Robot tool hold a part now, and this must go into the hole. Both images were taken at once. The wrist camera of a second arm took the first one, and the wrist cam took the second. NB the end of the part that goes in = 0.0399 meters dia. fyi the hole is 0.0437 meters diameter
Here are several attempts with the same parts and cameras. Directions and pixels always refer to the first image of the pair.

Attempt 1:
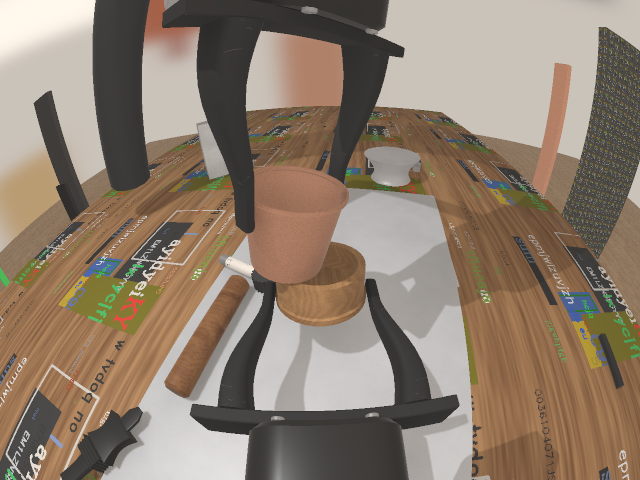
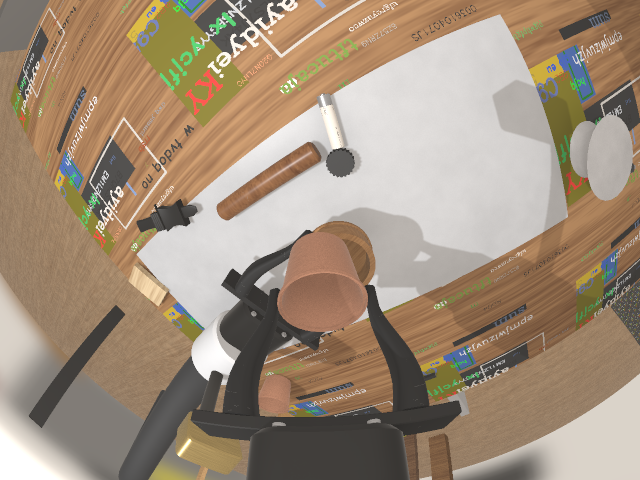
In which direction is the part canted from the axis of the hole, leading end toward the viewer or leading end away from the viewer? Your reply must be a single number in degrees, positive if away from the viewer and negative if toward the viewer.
9

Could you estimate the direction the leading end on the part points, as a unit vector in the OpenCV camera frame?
[-0.14, 0.78, 0.61]

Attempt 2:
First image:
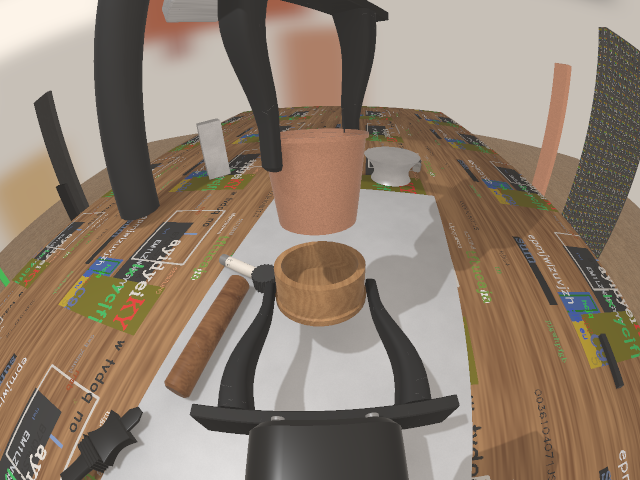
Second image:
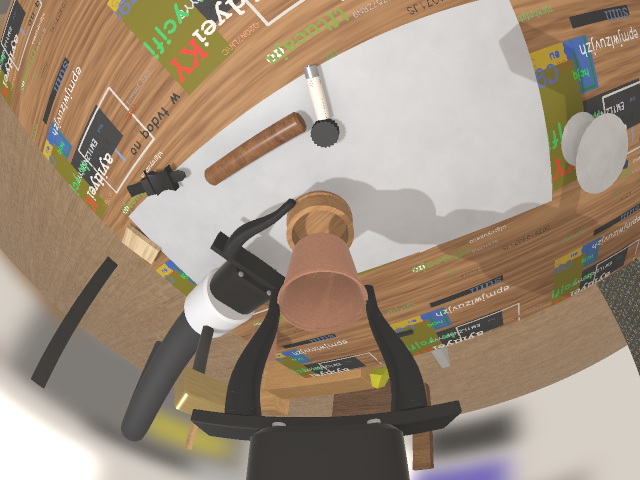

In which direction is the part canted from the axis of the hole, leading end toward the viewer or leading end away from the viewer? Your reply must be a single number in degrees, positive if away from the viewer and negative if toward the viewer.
0

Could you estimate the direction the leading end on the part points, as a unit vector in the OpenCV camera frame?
[0.05, 0.87, 0.49]

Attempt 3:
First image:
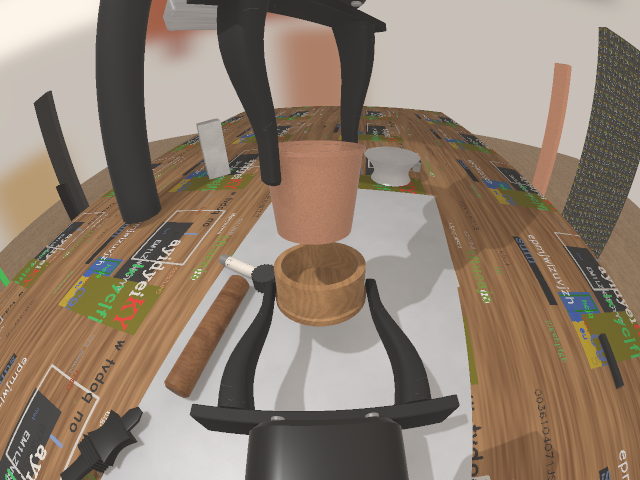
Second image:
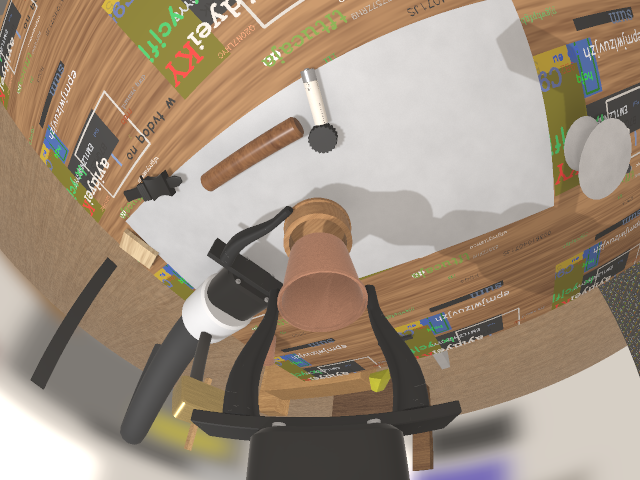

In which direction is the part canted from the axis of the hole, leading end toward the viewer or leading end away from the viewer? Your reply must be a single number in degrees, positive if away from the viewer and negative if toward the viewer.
-1

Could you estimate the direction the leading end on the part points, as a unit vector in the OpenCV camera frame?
[0.02, 0.88, 0.48]

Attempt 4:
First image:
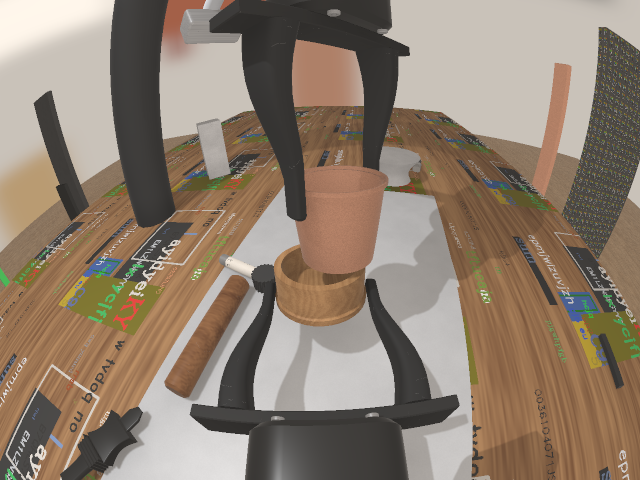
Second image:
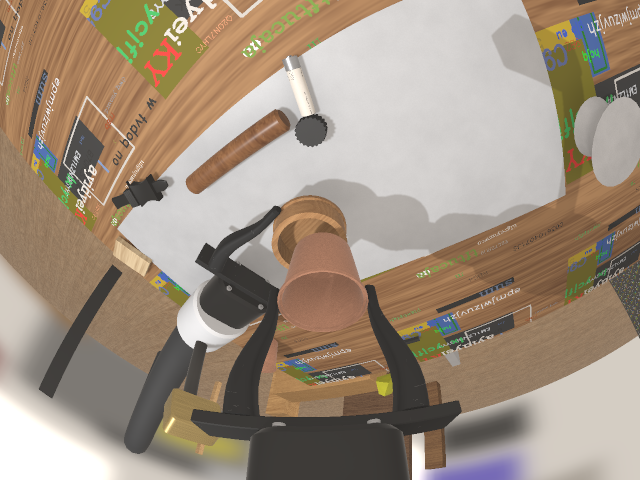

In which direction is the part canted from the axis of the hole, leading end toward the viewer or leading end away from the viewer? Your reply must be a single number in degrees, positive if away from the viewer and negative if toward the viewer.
1

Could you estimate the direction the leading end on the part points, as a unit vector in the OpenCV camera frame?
[0.06, 0.86, 0.51]

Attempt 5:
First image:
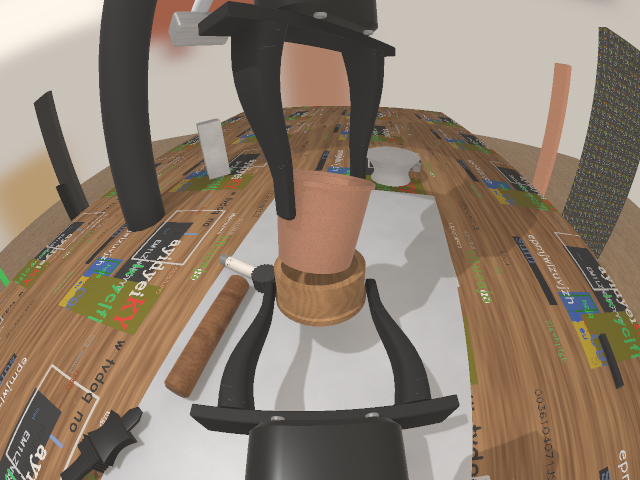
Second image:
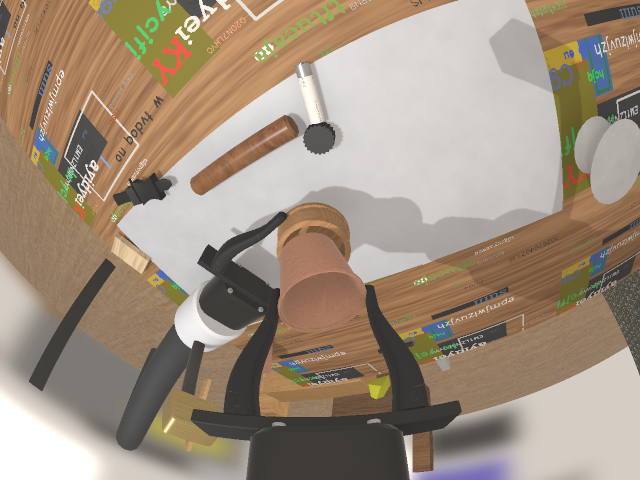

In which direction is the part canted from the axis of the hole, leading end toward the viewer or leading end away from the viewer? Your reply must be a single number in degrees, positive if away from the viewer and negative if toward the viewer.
-7

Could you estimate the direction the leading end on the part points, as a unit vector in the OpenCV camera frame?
[-0.11, 0.92, 0.38]

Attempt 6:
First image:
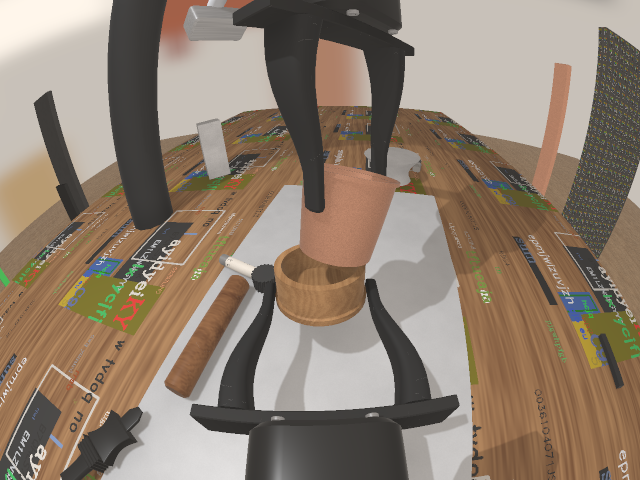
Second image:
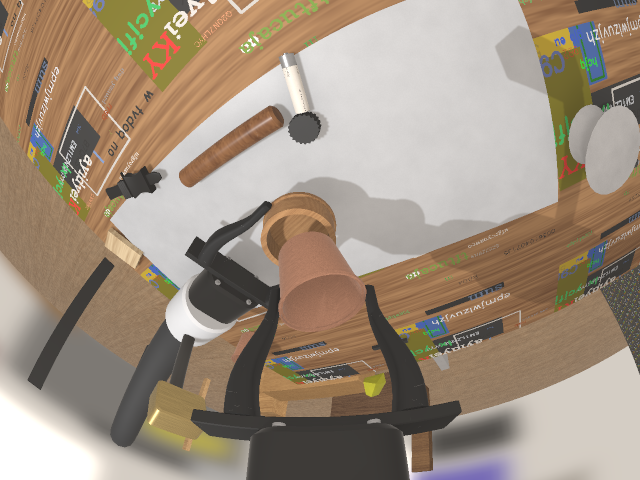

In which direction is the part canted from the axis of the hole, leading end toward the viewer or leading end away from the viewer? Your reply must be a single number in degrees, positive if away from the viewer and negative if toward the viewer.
-7

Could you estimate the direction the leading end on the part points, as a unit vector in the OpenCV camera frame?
[-0.16, 0.91, 0.39]
